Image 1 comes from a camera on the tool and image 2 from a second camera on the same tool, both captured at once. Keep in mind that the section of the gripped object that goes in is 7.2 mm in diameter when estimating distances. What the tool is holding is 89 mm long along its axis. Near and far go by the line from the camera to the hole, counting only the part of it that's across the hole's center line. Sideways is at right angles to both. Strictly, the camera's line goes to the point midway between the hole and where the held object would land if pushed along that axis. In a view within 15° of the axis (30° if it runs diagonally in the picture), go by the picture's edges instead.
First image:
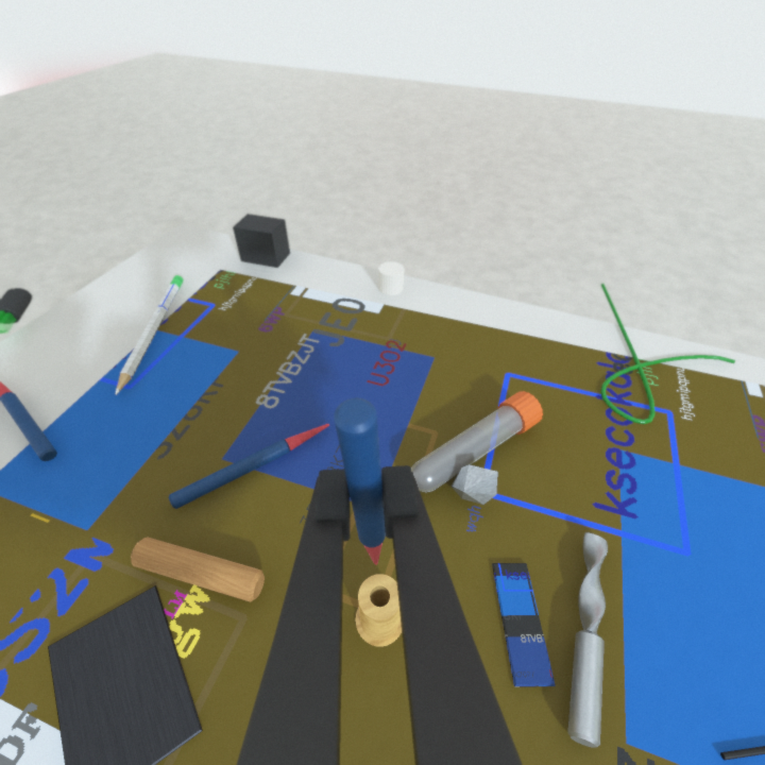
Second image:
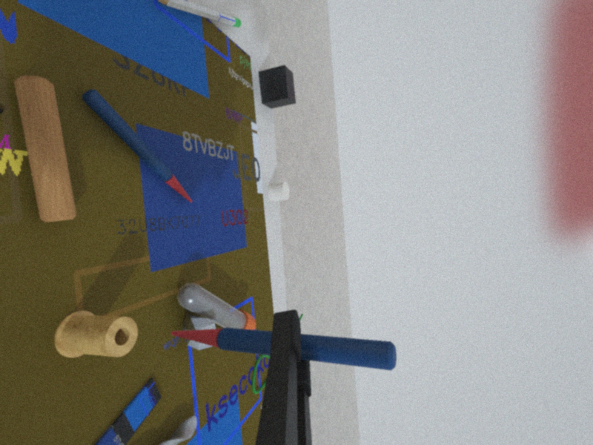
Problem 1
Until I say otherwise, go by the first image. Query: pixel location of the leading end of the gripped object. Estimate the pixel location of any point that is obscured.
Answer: [375, 562]
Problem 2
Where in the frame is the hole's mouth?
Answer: [379, 596]
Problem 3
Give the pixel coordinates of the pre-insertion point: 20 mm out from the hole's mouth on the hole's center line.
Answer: [379, 576]
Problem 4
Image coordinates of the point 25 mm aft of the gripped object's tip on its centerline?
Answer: [372, 536]
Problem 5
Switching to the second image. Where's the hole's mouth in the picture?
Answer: [122, 336]
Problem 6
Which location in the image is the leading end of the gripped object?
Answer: [172, 333]
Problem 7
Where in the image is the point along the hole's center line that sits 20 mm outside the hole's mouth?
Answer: [158, 338]
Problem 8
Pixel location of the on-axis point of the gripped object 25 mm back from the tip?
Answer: [220, 338]
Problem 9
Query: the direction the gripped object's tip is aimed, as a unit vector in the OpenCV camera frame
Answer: [-0.90, 0.07, 0.44]
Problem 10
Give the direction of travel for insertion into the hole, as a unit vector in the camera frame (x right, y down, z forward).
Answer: [-0.93, 0.07, 0.35]
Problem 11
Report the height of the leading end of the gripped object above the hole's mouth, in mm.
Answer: 26.2
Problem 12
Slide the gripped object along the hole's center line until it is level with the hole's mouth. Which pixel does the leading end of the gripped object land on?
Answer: [125, 330]
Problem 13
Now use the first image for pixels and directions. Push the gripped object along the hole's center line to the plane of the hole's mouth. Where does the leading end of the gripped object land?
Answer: [376, 590]
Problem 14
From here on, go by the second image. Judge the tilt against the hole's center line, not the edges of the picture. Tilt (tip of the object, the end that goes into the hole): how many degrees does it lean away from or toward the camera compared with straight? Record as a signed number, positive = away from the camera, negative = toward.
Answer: 5°
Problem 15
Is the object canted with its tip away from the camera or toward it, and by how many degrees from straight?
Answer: Tip away from the camera, 5°
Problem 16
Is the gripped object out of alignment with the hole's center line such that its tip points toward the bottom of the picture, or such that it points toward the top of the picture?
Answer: Up
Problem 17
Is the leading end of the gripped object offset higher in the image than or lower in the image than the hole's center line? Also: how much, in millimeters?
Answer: 2.6 mm higher
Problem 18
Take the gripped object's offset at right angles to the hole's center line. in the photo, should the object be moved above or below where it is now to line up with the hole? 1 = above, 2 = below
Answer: 2
